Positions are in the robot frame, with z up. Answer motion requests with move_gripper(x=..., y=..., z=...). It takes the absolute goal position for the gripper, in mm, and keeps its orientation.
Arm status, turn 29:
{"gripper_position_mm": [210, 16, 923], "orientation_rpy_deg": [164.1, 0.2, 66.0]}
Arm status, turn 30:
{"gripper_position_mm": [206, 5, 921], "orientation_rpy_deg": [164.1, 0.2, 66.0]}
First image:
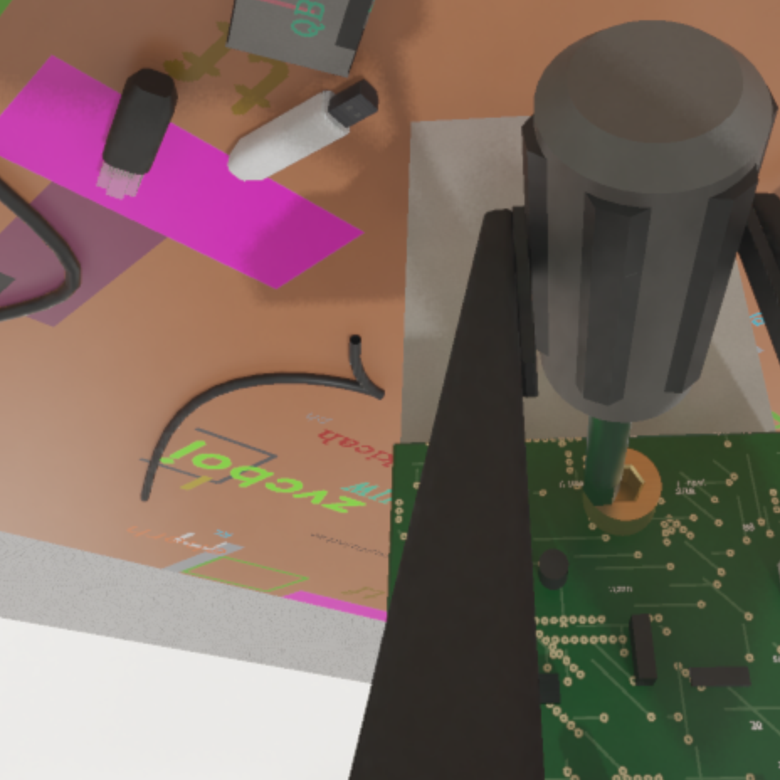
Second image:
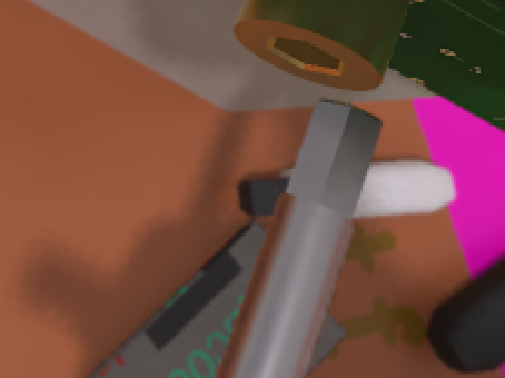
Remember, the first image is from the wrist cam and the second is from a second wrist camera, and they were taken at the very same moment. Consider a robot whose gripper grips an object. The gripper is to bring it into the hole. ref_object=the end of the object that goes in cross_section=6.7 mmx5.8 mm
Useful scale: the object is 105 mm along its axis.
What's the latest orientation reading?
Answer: [164.1, 0.2, 66.0]
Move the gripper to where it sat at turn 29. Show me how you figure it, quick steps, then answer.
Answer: Now at [206, 5, 921]
Move by [4, 11, 2]
x: 206 + 4 = 210
y: 5 + 11 = 16
z: 921 + 2 = 923
Final answer: move_gripper(x=210, y=16, z=923)
